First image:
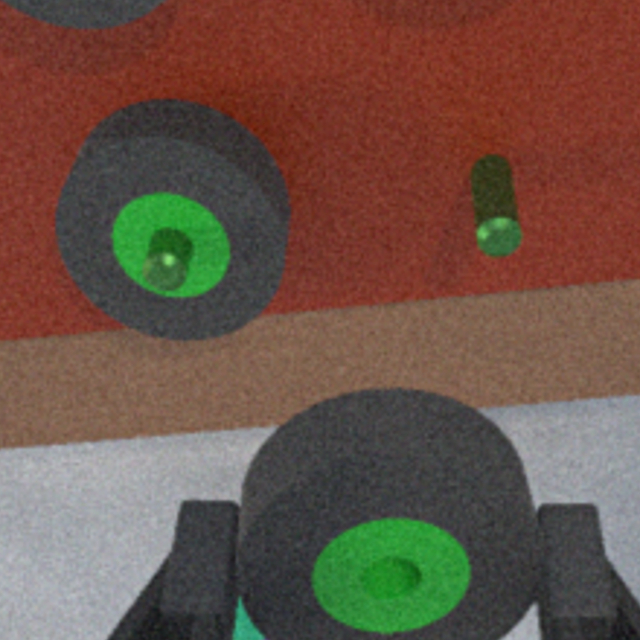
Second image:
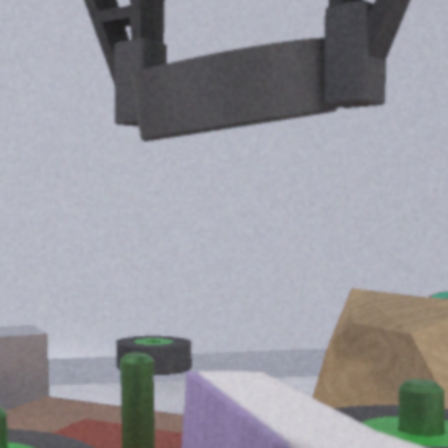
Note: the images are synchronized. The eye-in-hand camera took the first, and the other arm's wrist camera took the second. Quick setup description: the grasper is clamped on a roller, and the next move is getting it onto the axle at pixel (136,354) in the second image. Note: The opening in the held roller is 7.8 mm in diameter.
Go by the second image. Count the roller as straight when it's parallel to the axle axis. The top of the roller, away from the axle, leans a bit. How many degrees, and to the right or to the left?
6° to the left

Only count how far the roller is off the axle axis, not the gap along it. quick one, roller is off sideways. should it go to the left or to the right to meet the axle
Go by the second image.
to the left

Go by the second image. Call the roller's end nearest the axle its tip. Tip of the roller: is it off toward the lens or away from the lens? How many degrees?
Away from the lens, 2°
